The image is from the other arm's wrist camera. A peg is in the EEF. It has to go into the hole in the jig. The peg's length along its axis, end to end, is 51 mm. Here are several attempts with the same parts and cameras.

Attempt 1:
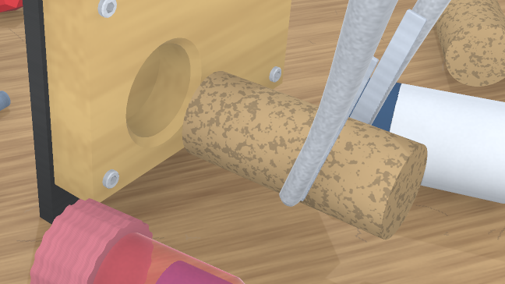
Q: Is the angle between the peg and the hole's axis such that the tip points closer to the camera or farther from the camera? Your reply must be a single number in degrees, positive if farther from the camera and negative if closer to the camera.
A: -2
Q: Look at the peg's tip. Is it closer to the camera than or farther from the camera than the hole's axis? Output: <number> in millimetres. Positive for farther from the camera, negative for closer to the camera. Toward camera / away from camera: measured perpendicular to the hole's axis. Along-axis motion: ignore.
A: 8.3
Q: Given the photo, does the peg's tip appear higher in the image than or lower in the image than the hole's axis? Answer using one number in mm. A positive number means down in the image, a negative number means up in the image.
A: 0.1
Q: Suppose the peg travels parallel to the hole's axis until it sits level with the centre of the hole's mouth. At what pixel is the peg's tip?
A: (181, 101)

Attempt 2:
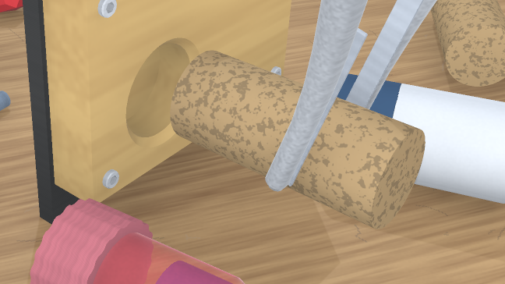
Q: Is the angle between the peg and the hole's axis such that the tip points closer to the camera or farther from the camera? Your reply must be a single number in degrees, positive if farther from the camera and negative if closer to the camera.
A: 0
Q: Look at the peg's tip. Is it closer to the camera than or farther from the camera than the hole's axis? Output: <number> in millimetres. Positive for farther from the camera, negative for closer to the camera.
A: -0.7
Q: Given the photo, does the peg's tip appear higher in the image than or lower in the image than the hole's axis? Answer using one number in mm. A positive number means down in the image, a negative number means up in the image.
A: -3.2
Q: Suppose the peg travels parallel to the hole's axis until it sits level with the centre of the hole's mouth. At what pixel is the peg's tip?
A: (169, 81)

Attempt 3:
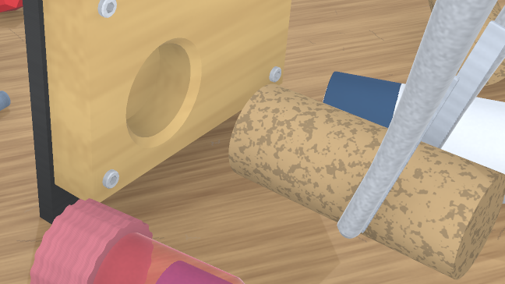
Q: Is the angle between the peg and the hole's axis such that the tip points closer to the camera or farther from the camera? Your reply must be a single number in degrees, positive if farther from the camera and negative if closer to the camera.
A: 0
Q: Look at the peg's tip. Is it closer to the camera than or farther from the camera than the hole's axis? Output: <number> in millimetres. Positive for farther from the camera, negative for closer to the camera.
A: -0.5
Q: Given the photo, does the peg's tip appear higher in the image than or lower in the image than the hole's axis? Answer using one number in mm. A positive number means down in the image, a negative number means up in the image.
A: -1.0
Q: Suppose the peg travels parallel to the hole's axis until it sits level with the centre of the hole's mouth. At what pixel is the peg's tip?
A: (166, 89)

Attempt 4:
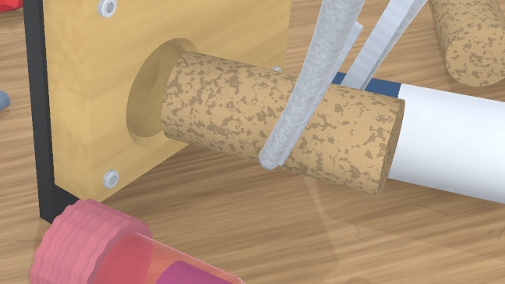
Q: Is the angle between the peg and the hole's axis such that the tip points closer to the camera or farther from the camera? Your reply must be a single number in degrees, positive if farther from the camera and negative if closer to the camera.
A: -12
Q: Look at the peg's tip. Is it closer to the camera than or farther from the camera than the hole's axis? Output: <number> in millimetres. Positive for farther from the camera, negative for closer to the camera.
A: 1.9
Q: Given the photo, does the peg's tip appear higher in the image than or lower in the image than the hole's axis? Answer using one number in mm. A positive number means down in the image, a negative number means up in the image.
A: -1.2
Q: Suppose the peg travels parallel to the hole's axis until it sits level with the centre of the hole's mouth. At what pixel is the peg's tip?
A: (171, 90)

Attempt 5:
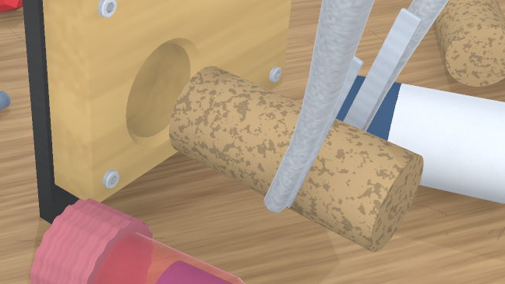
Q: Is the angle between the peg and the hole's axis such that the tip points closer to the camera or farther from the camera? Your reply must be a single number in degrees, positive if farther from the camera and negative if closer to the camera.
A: -2
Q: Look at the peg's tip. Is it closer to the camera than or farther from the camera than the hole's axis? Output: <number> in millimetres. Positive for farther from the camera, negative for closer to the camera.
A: -0.4
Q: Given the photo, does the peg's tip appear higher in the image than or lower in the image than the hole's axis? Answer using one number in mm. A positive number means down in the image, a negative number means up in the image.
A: 0.3
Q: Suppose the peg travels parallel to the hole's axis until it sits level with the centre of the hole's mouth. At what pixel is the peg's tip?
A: (164, 94)

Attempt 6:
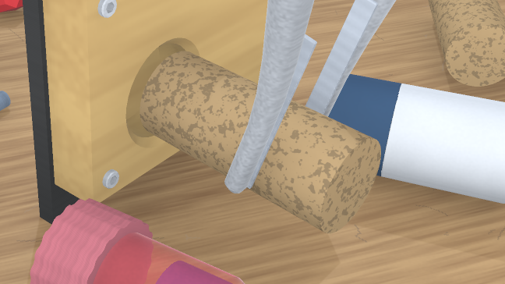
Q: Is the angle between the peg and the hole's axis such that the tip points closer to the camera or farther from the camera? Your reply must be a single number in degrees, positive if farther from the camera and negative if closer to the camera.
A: 2
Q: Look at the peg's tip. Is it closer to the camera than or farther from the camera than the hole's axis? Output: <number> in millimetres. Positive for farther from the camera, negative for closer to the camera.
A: 0.1
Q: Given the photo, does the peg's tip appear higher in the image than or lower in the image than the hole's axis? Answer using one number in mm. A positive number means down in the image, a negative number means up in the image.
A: -0.7
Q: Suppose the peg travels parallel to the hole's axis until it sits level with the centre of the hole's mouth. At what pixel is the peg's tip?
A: (166, 91)

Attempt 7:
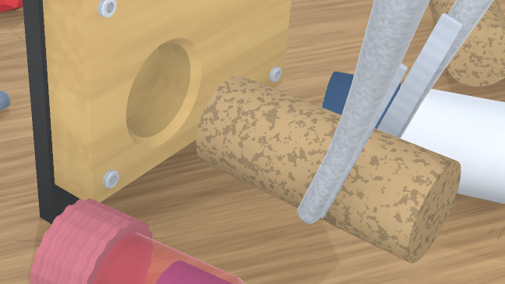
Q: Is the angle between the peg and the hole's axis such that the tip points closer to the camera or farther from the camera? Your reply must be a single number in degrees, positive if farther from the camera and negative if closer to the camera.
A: 0
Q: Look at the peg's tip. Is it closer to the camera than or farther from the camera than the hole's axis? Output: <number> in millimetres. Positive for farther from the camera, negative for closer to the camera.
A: 0.0
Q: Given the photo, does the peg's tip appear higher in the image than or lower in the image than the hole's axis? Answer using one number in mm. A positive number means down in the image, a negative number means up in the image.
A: 0.0
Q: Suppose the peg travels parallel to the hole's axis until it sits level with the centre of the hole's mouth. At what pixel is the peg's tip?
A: (165, 93)

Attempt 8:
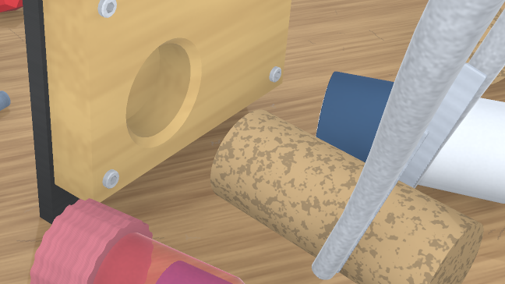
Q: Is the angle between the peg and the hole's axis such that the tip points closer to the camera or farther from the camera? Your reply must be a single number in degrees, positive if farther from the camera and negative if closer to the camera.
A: 2
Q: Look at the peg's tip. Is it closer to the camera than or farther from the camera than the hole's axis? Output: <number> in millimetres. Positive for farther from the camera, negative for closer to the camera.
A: -1.3
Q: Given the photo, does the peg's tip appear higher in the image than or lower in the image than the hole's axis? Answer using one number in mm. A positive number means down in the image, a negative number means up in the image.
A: 5.4
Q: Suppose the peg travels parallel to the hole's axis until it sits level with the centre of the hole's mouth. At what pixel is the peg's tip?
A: (153, 112)
